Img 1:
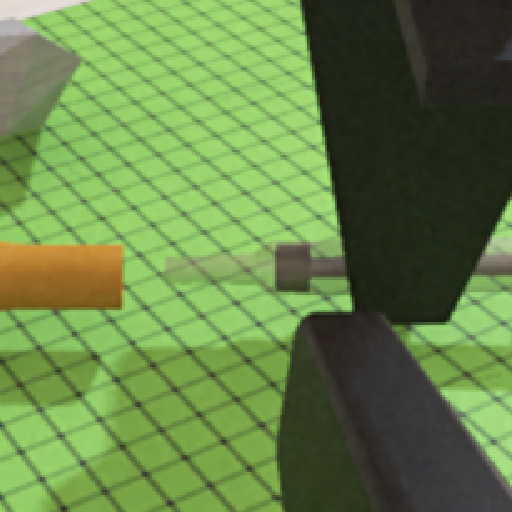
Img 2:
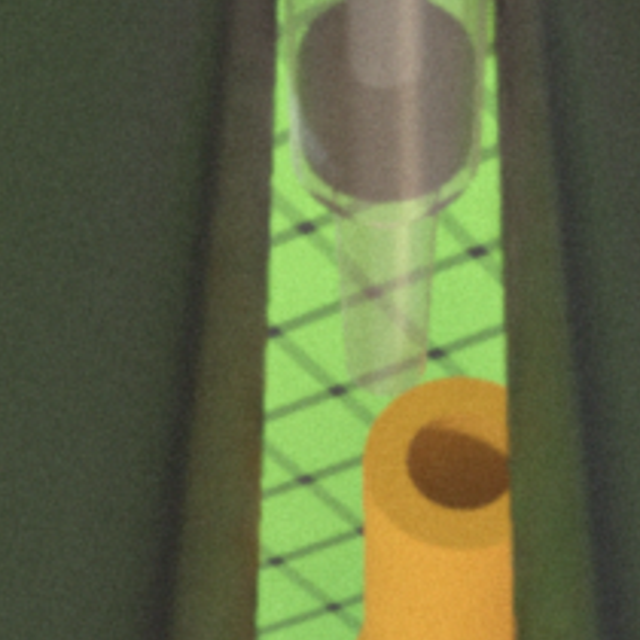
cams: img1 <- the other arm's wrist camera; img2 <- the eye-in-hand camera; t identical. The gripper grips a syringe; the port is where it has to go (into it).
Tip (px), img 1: [164, 270]
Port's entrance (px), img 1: [122, 277]
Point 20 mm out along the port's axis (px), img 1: [229, 278]
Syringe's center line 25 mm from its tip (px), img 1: [296, 268]
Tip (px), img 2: [385, 362]
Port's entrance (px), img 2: [462, 460]
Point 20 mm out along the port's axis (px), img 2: [470, 255]
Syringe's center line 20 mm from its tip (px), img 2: [386, 147]
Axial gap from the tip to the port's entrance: 7.8 mm
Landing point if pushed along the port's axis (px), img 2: [385, 436]
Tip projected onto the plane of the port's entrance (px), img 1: [123, 270]
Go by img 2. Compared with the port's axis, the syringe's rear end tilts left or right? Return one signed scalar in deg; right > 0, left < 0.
0.1
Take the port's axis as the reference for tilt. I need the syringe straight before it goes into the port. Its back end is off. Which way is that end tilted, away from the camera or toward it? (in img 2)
Toward the camera.
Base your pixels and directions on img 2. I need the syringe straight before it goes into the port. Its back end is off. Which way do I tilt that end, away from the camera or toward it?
Away from the camera.
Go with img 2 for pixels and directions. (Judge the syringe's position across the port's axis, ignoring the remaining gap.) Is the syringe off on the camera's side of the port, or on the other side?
the other side
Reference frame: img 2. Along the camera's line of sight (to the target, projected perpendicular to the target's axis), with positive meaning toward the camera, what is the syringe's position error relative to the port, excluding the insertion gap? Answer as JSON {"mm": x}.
{"mm": -1.6}
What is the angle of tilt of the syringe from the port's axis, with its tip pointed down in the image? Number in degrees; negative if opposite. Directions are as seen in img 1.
1.3
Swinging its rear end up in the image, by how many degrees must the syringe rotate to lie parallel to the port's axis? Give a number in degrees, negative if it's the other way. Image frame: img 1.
-1.3
